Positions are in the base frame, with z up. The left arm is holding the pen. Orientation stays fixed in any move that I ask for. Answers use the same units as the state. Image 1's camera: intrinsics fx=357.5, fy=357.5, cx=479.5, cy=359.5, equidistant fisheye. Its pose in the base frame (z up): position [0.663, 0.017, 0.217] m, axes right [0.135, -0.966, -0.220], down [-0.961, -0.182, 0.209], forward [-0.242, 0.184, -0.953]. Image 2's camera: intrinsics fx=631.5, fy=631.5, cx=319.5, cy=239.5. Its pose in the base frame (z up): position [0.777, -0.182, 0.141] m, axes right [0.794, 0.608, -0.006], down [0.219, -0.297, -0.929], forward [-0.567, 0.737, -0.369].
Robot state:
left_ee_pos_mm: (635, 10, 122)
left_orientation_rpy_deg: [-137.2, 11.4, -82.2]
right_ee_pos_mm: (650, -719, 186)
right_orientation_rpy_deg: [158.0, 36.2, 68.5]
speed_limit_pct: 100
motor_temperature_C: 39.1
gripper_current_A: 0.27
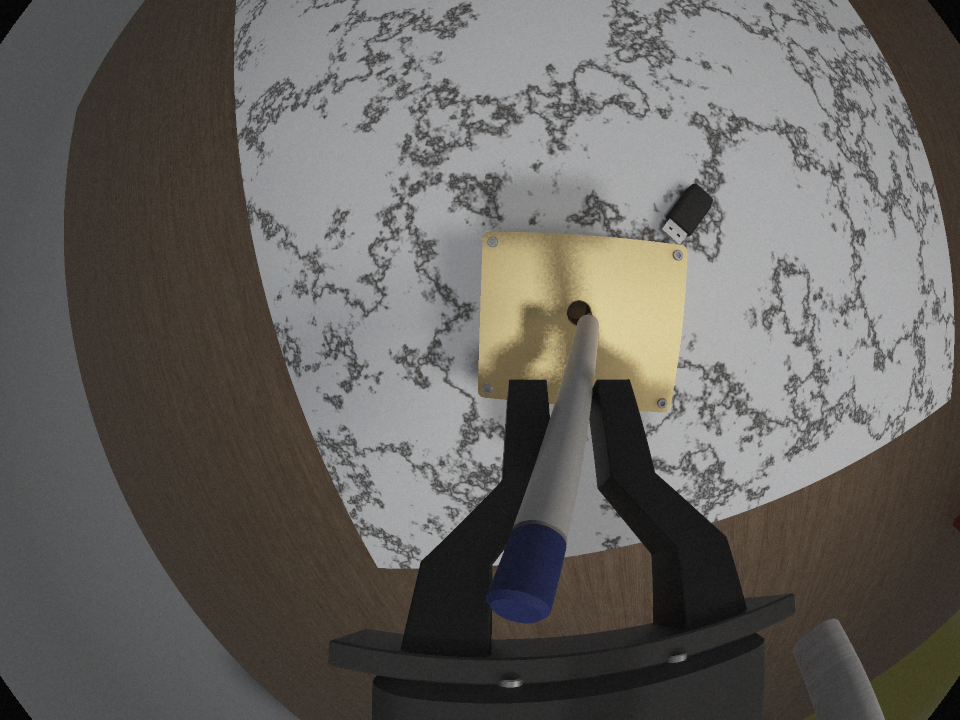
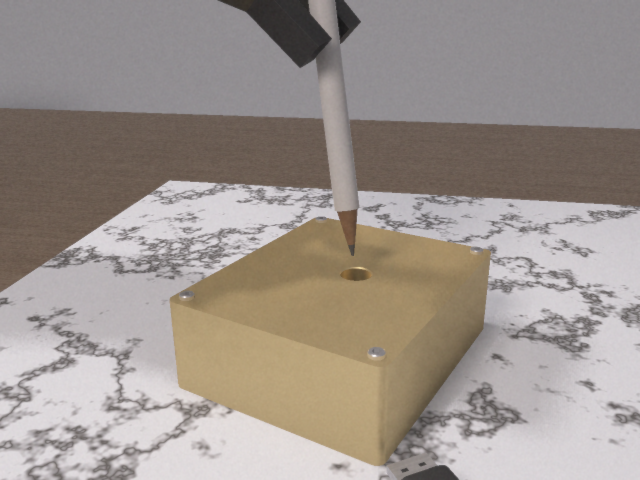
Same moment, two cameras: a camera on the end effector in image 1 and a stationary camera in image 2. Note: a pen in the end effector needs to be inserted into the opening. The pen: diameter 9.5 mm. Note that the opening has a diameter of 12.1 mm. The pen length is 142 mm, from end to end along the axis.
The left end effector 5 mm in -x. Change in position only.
(-5, 0, 0)
